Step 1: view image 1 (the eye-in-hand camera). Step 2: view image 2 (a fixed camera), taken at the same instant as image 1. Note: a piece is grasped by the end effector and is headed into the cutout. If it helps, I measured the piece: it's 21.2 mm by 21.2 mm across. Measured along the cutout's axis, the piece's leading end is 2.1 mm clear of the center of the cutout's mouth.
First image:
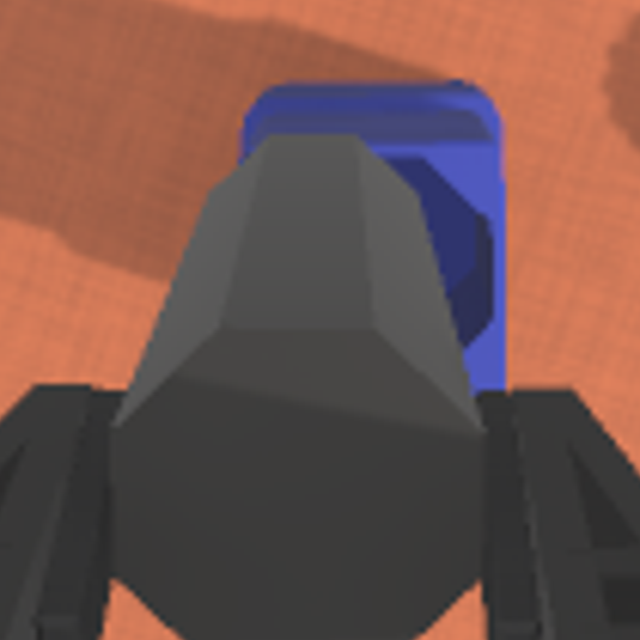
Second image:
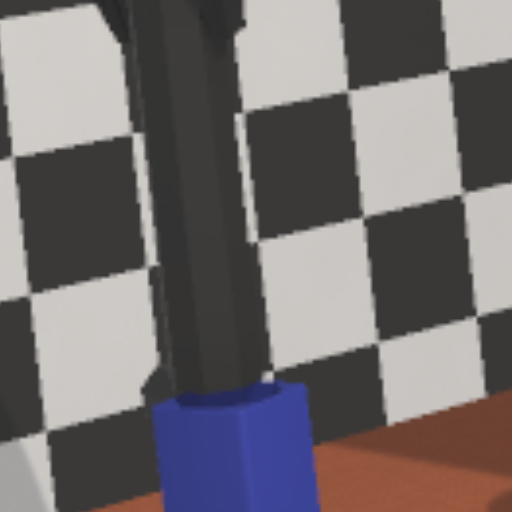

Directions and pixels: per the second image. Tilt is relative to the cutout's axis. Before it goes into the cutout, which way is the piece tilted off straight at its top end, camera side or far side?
Camera side
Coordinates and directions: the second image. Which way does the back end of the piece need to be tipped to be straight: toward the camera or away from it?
The back end needs to be tipped away from the camera.
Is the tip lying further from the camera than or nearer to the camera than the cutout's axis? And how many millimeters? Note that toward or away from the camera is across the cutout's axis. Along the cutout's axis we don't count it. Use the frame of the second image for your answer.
further, 7 mm
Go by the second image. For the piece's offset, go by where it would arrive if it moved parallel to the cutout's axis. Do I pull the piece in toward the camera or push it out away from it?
Pull it in toward the camera, 7 mm.
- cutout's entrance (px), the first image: (373, 274)
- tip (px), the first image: (312, 237)
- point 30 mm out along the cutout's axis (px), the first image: (372, 327)
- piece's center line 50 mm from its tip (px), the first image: (306, 339)
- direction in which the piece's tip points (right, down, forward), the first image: [-0.02, 0.04, 1.00]
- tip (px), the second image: (217, 381)
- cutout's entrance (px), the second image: (228, 395)
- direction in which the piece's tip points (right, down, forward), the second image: [0.11, 0.99, 0.07]
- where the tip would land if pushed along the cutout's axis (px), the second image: (218, 389)
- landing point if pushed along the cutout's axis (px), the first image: (313, 234)
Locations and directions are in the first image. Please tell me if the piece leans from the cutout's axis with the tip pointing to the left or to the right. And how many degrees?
left, 1.2°
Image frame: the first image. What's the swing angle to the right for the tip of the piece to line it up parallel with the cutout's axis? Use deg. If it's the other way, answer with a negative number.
1.2
